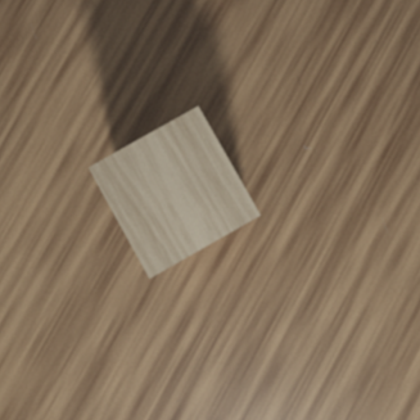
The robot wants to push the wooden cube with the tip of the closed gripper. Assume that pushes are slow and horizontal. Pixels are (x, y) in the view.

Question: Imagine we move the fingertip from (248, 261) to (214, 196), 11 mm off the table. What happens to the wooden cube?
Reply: It slides, and turns counterclockwise by about 35° (seen from above).

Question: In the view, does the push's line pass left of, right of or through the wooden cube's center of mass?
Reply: Right of it

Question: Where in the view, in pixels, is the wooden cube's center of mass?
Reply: (179, 192)

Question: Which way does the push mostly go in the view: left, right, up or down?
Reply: up
